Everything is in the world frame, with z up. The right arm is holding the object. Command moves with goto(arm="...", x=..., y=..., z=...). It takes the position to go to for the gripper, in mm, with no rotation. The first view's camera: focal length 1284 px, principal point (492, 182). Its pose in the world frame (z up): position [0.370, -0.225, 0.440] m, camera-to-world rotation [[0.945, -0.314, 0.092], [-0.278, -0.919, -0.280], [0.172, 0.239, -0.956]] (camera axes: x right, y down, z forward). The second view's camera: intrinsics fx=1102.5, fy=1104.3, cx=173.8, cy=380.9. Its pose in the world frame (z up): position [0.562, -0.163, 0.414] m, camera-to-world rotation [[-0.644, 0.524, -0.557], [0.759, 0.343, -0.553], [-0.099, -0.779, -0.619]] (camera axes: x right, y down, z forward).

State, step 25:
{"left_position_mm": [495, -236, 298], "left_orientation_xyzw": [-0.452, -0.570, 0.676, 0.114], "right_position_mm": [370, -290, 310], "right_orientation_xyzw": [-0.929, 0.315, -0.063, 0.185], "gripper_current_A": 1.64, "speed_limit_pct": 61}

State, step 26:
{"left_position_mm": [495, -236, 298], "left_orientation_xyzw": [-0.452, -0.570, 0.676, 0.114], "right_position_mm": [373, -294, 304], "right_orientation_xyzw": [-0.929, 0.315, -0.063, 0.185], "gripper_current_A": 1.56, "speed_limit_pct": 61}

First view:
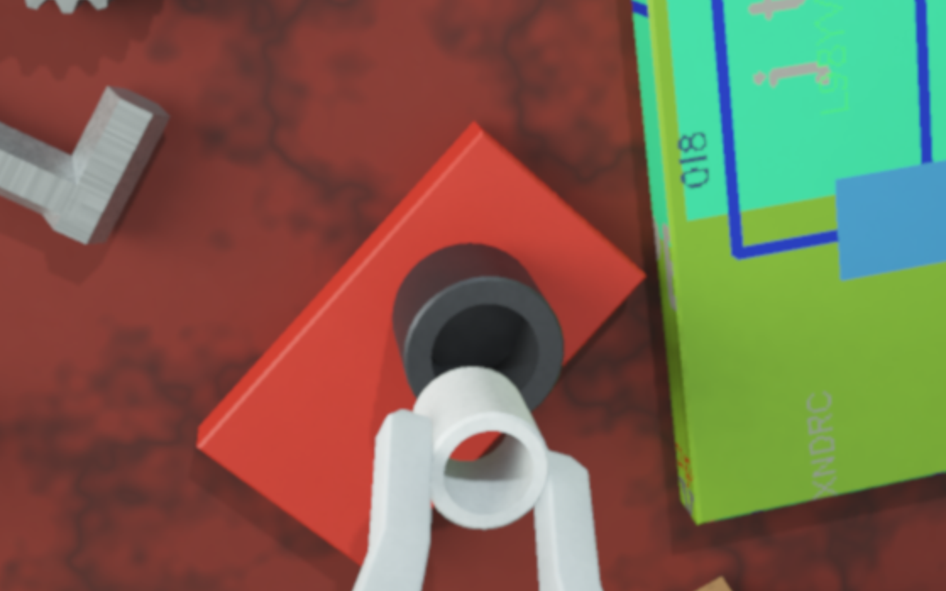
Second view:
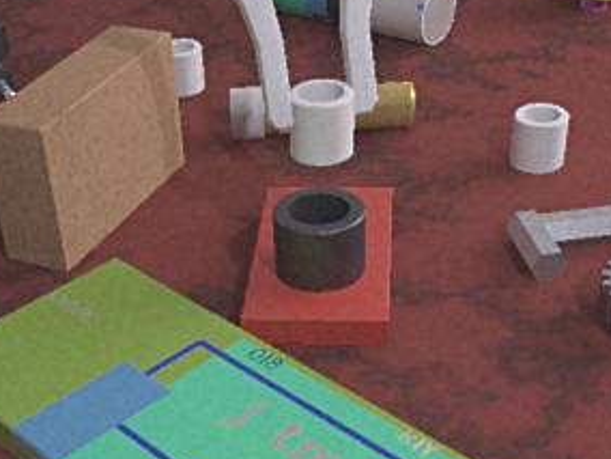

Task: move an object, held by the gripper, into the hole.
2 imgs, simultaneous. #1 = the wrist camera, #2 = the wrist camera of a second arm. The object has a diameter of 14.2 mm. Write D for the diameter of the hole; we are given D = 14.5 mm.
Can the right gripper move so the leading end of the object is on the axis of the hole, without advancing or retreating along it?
goto(arm="right", x=378, y=-292, z=304)

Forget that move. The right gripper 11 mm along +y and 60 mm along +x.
goto(arm="right", x=433, y=-283, z=304)
